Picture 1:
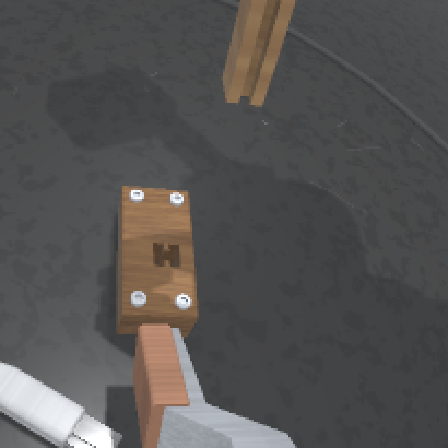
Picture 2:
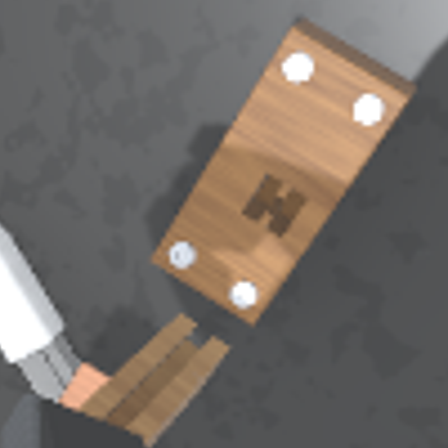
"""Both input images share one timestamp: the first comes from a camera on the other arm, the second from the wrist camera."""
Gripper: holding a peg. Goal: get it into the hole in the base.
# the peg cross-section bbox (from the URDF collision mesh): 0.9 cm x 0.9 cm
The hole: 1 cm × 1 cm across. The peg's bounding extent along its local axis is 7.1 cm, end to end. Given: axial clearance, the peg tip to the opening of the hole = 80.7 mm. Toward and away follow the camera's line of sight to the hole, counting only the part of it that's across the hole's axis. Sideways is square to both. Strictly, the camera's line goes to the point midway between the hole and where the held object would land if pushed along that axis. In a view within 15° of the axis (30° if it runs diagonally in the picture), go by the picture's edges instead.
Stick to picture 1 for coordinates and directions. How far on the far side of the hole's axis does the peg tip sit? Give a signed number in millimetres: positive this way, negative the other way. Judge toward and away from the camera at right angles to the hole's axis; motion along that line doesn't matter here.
-0.9
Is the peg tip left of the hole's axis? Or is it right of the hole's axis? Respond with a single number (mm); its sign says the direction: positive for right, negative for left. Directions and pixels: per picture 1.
+4.3
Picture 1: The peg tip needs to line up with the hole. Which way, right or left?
Left
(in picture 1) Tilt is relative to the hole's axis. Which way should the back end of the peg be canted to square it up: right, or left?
It should be canted right.
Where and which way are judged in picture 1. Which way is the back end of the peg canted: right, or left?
It's canted left.
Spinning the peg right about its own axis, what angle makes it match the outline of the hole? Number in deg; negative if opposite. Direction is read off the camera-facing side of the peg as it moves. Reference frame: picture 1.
+2
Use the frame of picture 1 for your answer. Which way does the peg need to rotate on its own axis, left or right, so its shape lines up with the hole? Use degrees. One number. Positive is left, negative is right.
-2
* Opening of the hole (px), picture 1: [166, 254]
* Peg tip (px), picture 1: [241, 92]
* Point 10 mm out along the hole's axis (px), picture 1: [172, 239]
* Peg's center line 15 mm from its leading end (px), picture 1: [255, 44]
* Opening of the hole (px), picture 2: [274, 206]
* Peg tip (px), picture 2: [189, 352]
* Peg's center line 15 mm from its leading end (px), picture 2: [157, 386]
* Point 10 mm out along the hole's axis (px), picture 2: [265, 217]
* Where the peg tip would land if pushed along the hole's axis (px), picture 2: [283, 225]
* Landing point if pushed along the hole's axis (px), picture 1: [177, 261]
